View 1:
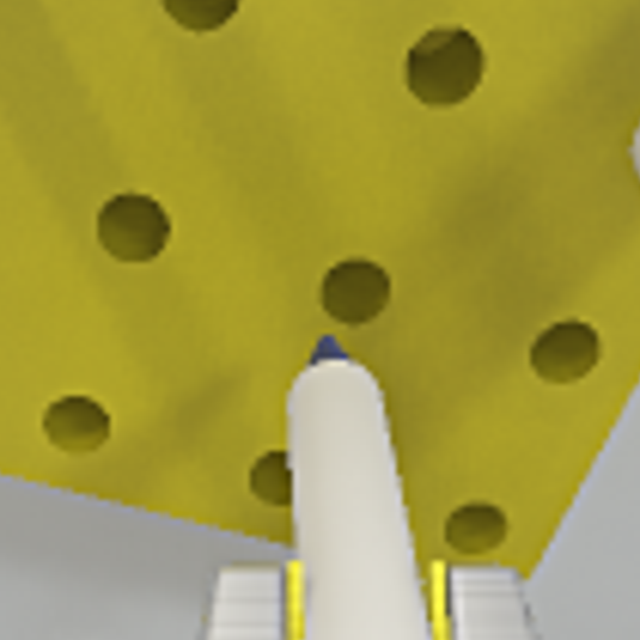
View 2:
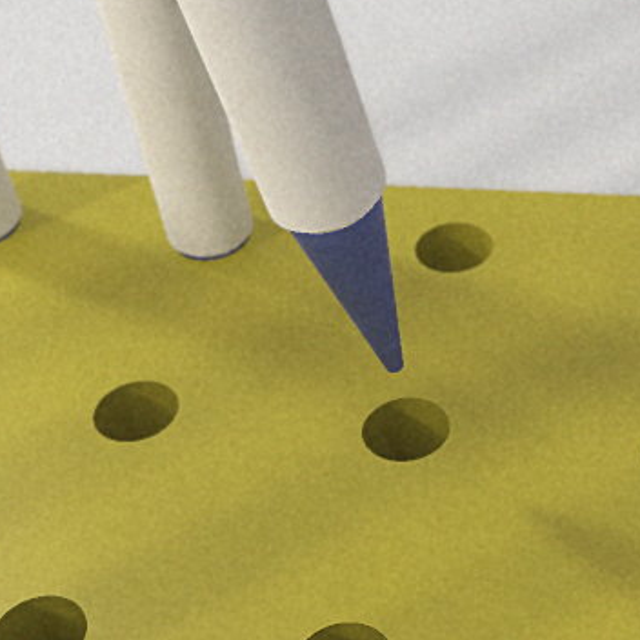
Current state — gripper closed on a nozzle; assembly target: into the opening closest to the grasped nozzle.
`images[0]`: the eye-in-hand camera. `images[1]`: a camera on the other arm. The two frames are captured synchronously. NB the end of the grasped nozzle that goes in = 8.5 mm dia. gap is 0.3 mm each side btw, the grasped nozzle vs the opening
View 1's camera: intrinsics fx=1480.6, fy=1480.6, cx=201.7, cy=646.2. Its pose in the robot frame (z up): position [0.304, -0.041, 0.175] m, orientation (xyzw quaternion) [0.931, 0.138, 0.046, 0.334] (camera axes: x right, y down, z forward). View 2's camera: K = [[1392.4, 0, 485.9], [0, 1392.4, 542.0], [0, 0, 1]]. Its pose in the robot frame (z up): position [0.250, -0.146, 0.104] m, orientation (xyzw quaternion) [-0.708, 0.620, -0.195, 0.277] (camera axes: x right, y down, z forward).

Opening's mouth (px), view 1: (355, 292)
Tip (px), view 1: (325, 340)
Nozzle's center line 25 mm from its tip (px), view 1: (336, 419)
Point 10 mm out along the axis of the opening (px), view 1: (361, 329)
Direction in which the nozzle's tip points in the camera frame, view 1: [0.03, -0.51, 0.86]
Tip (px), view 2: (394, 366)
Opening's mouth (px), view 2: (405, 428)
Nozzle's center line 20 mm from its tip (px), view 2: (329, 197)
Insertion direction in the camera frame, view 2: [0.07, 0.63, 0.77]
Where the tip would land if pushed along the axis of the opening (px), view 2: (409, 460)
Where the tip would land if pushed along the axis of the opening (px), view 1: (320, 292)
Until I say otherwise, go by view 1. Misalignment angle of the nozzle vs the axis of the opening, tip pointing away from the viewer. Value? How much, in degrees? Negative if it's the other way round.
+8.8
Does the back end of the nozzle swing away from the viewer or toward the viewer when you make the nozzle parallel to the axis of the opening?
Away
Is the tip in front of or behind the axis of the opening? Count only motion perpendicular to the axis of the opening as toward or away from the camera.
In front
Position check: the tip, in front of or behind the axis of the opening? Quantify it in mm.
In front, 0.9 mm
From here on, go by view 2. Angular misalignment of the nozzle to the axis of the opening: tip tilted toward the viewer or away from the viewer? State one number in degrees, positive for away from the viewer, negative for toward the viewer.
+1.1
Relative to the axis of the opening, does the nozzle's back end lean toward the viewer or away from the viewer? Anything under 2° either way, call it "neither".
neither
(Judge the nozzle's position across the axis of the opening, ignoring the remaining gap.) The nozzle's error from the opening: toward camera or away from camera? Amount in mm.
Toward camera, 4.4 mm.
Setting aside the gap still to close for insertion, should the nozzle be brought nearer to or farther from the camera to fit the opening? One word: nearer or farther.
farther
